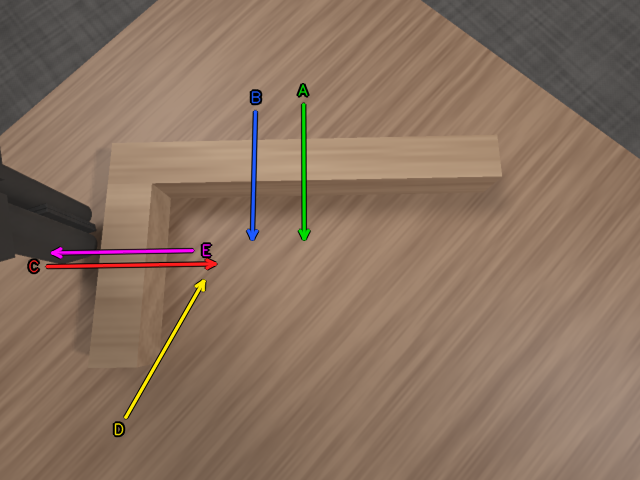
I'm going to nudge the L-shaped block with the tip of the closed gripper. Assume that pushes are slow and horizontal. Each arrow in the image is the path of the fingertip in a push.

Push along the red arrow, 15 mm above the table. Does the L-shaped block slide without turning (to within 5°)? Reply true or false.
false
